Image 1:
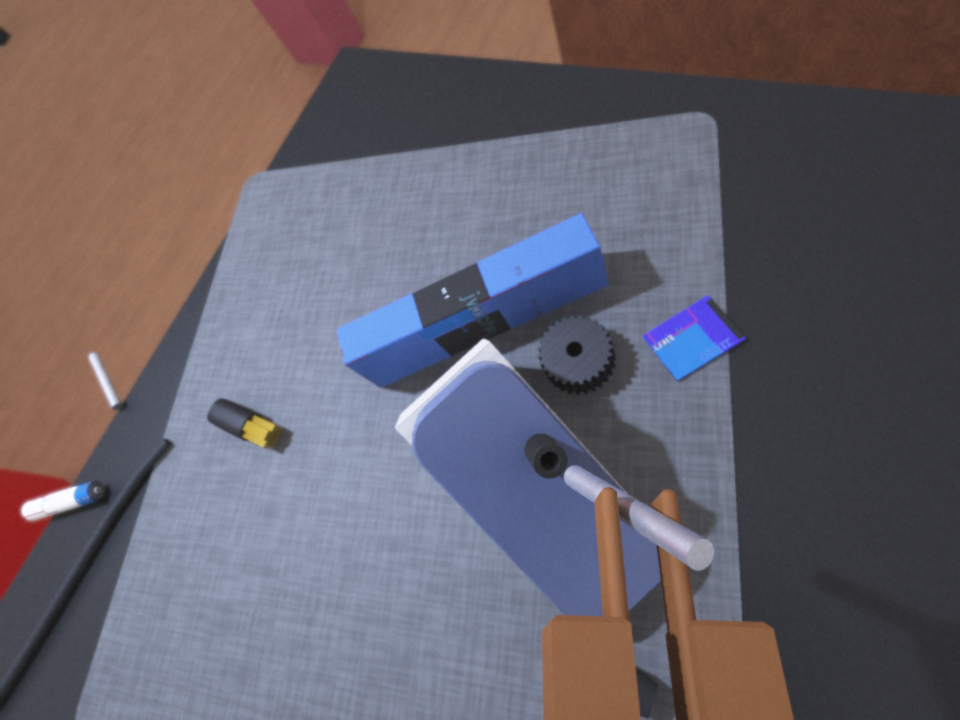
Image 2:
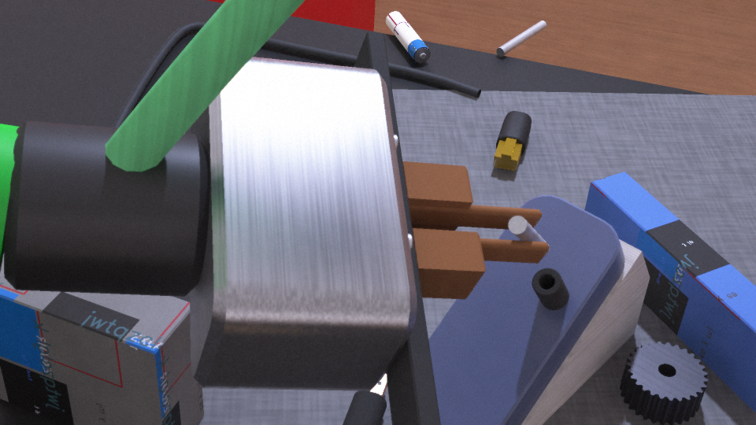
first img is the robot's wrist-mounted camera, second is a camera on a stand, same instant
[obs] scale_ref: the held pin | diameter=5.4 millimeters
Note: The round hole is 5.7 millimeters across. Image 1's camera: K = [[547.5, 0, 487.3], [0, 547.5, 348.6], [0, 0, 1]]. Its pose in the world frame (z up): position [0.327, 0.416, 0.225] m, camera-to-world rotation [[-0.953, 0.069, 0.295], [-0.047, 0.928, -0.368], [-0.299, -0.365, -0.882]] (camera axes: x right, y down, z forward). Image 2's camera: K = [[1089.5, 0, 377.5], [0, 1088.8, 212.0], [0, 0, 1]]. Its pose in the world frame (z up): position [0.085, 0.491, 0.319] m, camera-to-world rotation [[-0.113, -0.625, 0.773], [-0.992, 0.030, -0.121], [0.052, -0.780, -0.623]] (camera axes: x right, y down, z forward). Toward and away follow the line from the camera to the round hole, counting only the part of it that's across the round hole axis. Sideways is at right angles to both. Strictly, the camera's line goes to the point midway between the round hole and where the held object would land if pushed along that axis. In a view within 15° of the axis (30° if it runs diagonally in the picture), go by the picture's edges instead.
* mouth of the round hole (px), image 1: [550, 461]
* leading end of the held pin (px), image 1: [574, 476]
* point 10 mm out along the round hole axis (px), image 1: [557, 470]
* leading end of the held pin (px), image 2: [541, 249]
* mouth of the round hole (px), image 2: [546, 281]
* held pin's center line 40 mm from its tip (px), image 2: [520, 228]
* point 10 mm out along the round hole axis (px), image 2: [541, 271]
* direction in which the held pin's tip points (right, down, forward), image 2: [0.29, 0.18, 0.94]
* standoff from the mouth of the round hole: 28.4 mm
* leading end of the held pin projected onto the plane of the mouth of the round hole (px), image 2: [556, 279]
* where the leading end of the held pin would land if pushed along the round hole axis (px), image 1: [550, 449]

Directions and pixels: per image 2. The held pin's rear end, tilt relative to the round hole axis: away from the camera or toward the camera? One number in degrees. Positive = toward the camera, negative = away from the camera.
+13

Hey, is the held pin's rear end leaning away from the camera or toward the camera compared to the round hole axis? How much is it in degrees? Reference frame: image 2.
toward, 13°

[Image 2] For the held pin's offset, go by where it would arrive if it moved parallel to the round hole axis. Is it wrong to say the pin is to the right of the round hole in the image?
No

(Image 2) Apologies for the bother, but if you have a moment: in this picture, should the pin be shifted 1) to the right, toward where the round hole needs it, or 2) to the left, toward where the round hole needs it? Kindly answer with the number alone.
2
